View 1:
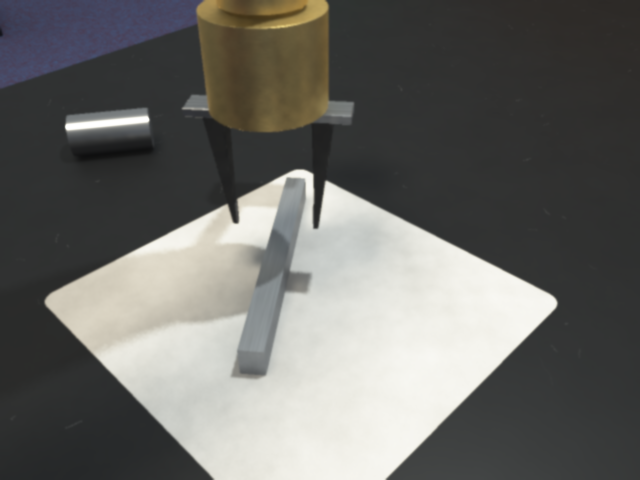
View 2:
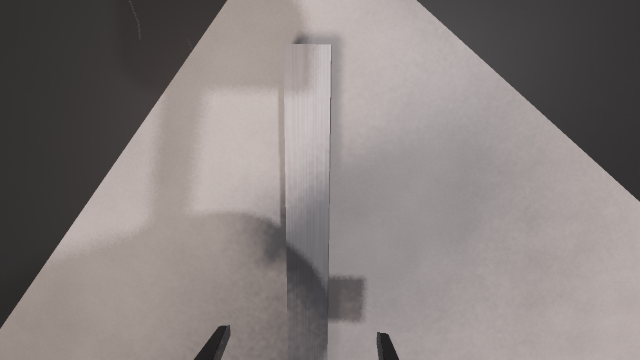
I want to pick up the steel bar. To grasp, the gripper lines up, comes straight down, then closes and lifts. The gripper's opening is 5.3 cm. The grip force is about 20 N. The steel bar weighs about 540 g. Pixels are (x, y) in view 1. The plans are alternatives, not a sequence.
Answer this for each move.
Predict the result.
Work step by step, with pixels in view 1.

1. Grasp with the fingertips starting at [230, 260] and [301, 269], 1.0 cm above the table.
Way in: clear.
The fingers overlap it by 1.0 cm from their tips.
Width at the pads: 1.6 cm
Once gripped, the pads press on it head-on.
Weight: about 540 g
Center of mass: [278, 260], 0.7 cm horizontally from the middle of where it's gripped
The pads can hold that.
Answer: It's held firmly, and lifts cleanly.

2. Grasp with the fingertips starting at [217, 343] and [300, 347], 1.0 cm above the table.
Way in: clear.
The fingers overlap it by 1.1 cm from their tips.
Width at the pads: 1.6 cm
Once gripped, the pads press on it head-on.
Weight: about 540 g
Center of mass: [278, 260], 8.5 cm horizontally from the middle of where it's gripped
That's more twist than the pads can resist.
Answer: It swings in the fingers, since they grip too far from its center of mass.

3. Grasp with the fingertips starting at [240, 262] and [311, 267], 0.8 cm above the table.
Way in: clear.
The fingers overlap it by 1.3 cm from their tips.
Width at the pads: 1.6 cm
Once gripped, the pads press on it head-on.
Weight: about 540 g
Center of mass: [278, 260], 0.2 cm horizontally from the middle of where it's gripped
The pads can hold that.
Answer: It's held firmly, and lifts cleanly.

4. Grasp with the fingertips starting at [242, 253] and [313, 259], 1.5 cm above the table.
Way in: clear.
The fingers overlap it by 0.6 cm from their tips.
Width at the pads: 1.6 cm
Once gripped, the pads press on it head-on.
Weight: about 540 g
Center of mass: [278, 260], 0.1 cm horizontally from the middle of where it's gripped
The pads can hold that.
Answer: It's held firmly, and lifts cleanly.

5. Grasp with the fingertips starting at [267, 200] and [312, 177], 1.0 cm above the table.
Way in: clear.
The fingers overlap it by 1.1 cm from their tips.
They meet a corner or a slope.
That's too steep for friction to hold.
Answer: It slips out as the fingers close.

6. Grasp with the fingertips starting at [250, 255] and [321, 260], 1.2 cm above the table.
Way in: clear.
The fingers overlap it by 0.9 cm from their tips.
Width at the pads: 1.6 cm
Once gripped, the pads press on it head-on.
Weight: about 540 g
Center of mass: [278, 260], 0.1 cm horizontally from the middle of where it's gripped
The pads can hold that.
Answer: It's held firmly, and lifts cleanly.
